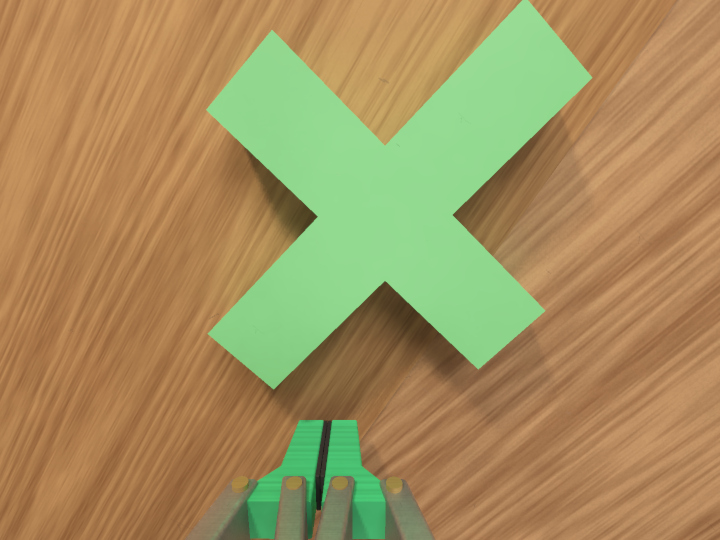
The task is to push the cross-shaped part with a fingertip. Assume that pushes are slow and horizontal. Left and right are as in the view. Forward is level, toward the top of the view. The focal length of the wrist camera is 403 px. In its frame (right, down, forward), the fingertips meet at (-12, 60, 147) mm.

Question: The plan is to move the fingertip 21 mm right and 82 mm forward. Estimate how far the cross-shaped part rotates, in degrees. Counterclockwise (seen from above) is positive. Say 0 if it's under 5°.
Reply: 0

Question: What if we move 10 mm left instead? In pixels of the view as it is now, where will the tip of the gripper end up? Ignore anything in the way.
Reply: (301, 435)

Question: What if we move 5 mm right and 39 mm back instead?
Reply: (342, 524)
